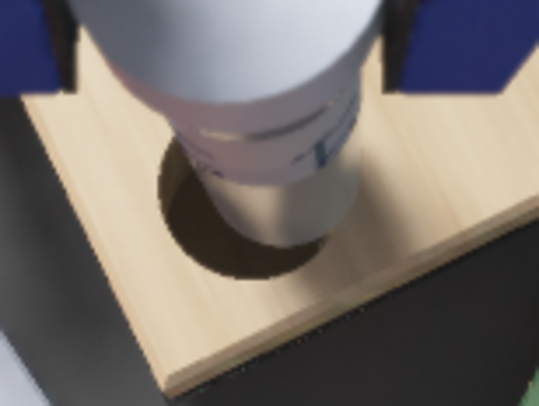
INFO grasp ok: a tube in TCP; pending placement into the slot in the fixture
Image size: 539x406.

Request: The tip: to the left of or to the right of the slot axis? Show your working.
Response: Tip at (283, 170), slot at (251, 187)
Gap along the axis ≈ 0.7 mm
Pushed straight in, it lands at (283, 171)
Its miss has a component of 32.3 px to the right
Scale that way ≈ 8.69 px/mm
Offset = 32.3 / 8.69 = 3.7 mm
Answer: right
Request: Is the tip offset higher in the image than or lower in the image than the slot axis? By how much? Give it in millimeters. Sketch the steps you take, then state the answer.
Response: Tip at (283, 170), slot at (251, 187)
Gap along the axis ≈ 0.7 mm
Pushed straight in, it lands at (283, 171)
Its miss has a component of 15.5 px toward the top of the picture
Scale that way ≈ 8.63 px/mm
Offset = 15.5 / 8.63 = 1.8 mm
Answer: higher, 1.8 mm
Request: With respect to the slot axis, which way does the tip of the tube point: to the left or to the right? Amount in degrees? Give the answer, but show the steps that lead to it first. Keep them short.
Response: Tip at (283, 170)
50 mm back along its center line: (263, 90)
If it were straight, that would be at (305, 96)
The difference has a component of 41.7 px to the left
At about 11.15 px/mm, that's 41.7 / 11.15 = 3.7 mm
Its back end leans asin(3.7 / 50) = 4° that way, so its tip points to the right
Answer: right, 4°
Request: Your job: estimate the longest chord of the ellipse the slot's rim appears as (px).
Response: 188 px
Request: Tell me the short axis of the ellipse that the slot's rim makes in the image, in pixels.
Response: 185 px
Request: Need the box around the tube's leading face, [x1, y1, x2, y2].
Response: [215, 103, 352, 239]
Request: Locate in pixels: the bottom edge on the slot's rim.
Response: (251, 280)
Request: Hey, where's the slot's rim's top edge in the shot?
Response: (251, 94)
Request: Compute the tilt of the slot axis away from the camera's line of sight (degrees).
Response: 7°
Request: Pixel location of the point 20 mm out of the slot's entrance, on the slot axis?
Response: (255, 163)
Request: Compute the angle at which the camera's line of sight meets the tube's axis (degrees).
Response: 8°
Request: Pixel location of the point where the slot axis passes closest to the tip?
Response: (251, 186)
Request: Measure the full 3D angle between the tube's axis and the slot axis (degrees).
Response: 4°
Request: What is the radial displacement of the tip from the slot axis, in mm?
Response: 4.1 mm
